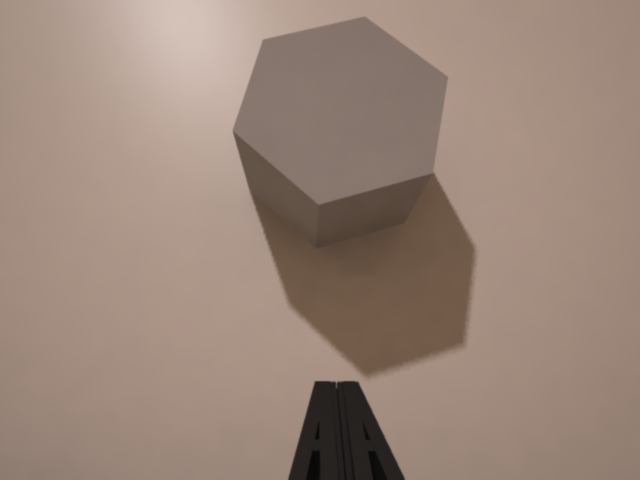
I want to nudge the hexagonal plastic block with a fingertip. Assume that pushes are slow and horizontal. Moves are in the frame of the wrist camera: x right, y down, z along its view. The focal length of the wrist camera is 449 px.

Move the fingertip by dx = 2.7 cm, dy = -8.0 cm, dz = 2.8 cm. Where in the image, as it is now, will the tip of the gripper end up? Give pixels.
[417, 115]

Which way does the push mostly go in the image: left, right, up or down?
up

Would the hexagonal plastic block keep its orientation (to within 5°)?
No.
